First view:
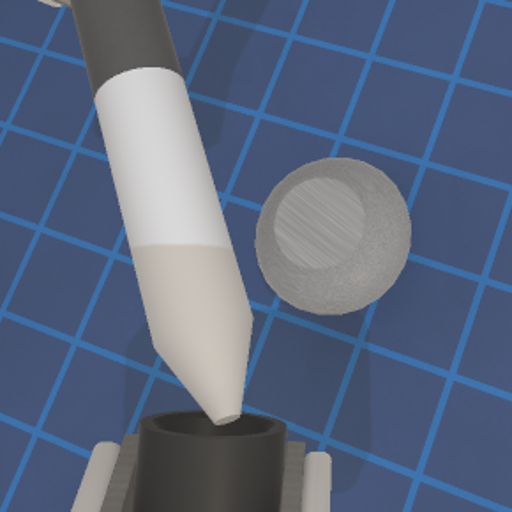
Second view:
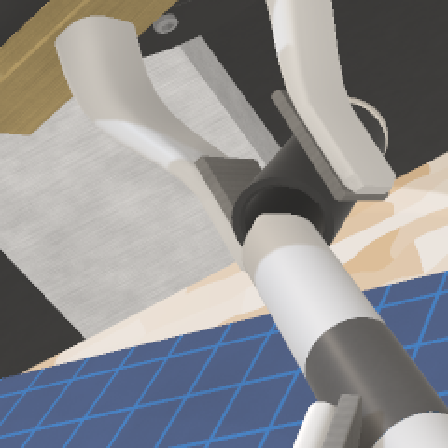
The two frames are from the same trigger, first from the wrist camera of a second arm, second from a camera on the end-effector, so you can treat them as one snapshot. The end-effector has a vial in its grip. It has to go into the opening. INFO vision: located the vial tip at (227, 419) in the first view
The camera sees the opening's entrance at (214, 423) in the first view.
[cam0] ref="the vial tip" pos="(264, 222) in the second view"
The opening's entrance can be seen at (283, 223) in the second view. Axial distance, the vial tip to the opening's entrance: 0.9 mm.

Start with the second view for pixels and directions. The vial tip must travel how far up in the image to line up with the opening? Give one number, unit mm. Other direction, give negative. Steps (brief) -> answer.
Tip at (264, 222), opening at (283, 223)
Gap along the axis ≈ 0.9 mm
Pushed straight in, it lands at (265, 219)
Its miss has a component of 4.3 px up in the image
Scale that way ≈ 5.4 px/mm
Offset = 4.3 / 5.4 = 0.8 mm
Final answer: -0.8
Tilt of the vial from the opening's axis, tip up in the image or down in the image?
up
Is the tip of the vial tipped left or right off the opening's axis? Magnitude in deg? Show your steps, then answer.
Tip at (264, 222)
50 mm back along its center line: (360, 372)
If it were straight, that would be at (133, 389)
The difference has a component of 205.2 px right
At about 8.02 px/mm, that's 205.2 / 8.02 = 25.6 mm
Its rear end leans asin(25.6 / 50) = 31° that way, so its tip points left
Final answer: left, 31°
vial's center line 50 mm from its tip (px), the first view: (134, 73)
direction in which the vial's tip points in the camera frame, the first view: [0.33, 0.84, -0.42]
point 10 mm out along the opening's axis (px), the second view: (264, 249)
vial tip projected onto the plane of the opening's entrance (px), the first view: (226, 428)
